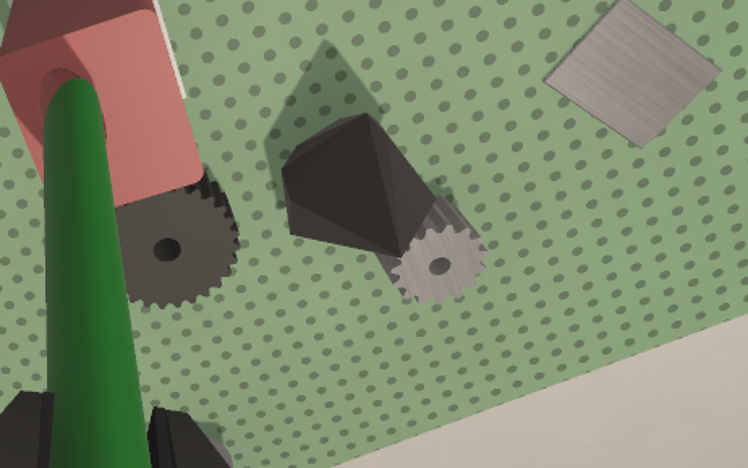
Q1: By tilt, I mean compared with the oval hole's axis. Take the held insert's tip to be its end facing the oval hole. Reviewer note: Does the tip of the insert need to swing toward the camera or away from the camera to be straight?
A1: The tip needs to swing 6° away from the camera.
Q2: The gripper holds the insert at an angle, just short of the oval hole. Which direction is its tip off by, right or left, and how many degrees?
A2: Left, 3 degrees
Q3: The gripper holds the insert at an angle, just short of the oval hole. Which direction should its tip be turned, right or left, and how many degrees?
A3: Right, 3 degrees
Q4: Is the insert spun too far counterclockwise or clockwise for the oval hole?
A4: Clockwise
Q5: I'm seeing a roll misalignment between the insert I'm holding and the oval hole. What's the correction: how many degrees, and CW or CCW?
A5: 28° CCW
